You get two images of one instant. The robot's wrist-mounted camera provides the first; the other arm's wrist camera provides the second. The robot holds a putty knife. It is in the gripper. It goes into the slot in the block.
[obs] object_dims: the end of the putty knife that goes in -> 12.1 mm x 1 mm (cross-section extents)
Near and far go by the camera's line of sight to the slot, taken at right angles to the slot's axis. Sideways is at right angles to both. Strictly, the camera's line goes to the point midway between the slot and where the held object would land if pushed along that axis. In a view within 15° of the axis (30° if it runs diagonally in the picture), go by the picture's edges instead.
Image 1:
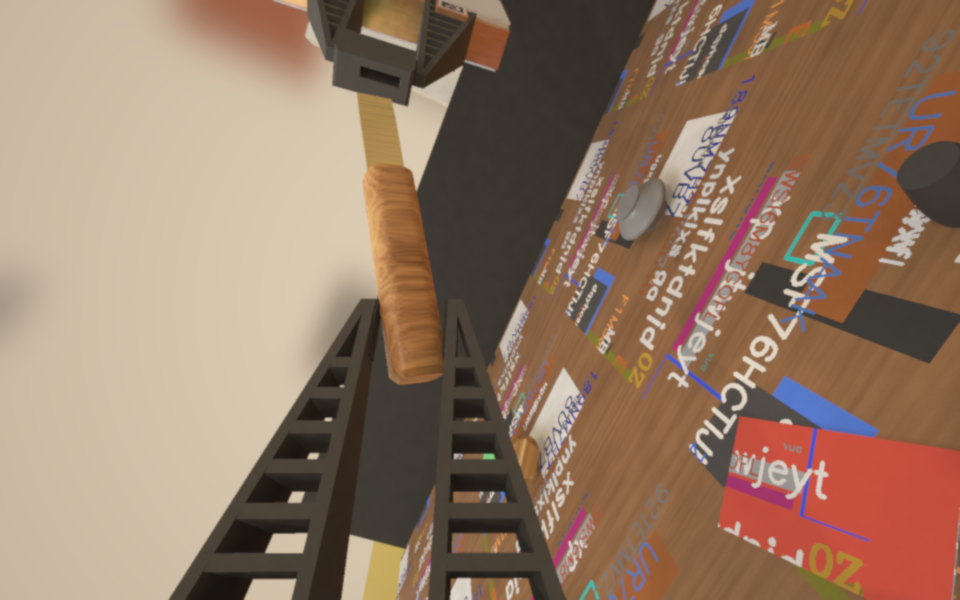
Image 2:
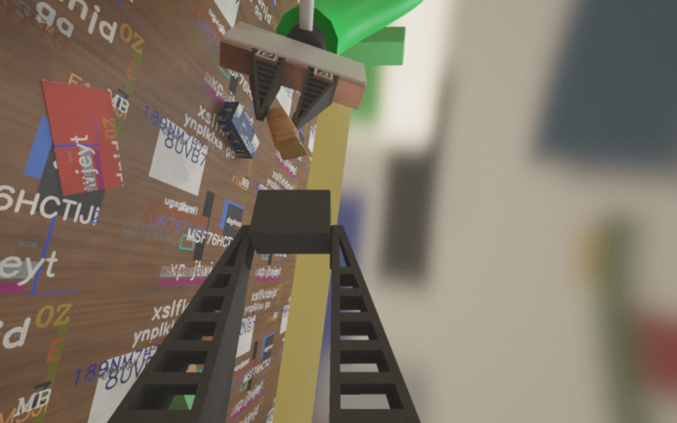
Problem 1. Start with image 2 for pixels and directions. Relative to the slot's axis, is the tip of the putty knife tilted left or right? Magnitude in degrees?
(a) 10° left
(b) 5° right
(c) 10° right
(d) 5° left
c
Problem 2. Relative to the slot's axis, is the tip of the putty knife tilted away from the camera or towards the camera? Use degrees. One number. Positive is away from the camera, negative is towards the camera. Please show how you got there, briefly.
Tip at (294, 157)
50 mm back along its center line: (283, 131)
If it were straight, that would be at (302, 99)
The difference has a component of 30.0 px away from the camera
At about 1.45 px/mm, that's 30.0 / 1.45 = 20.7 mm
Its tail end leans asin(20.7 / 50) = 24° that way, so its tip points towards the camera
Final answer: -24
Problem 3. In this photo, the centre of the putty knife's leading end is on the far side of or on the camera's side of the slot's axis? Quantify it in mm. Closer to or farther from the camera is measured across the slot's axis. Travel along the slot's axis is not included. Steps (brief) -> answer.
Image 2: tip at (294, 157), slot at (290, 197)
Image 1: tip at (374, 96), slot at (380, 77)
Let g be the gap along the axis, d the offset away from image 2's camera, and s the offset to the right in image 2
s ≈ -0.3 mm
In image 2 it looks 19.0 mm out along the axis: 0.75 g - 0.66 d = 19.0
In image 1 it looks 6.3 mm out along the axis: 0.33 g + 0.89 d + 0.31 s = 6.3
Solving: g = 23.9 mm, d = -1.7 mm
Final answer: Camera's side, 1.7 mm
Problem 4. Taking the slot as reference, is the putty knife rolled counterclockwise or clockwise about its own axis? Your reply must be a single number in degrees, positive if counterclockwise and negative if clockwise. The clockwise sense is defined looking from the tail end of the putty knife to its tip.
-5
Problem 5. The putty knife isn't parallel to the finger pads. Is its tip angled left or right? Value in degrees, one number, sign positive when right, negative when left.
12
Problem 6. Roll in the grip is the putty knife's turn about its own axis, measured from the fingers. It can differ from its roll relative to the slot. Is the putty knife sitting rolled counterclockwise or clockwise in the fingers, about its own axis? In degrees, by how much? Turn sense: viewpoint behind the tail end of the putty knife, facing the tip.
Clockwise, 25°
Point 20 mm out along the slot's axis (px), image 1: (374, 97)
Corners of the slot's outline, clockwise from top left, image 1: (360, 66), (400, 77), (399, 87), (359, 76)
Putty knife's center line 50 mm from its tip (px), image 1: (395, 225)
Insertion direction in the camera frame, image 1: [-0.07, -0.71, 0.70]
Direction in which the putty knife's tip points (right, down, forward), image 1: [-0.20, -0.93, 0.31]
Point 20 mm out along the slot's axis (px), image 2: (294, 165)
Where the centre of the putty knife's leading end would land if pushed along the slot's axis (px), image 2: (289, 195)
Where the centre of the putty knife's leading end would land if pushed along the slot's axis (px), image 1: (380, 72)
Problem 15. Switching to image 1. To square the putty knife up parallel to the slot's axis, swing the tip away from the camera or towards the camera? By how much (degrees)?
Away, 20°
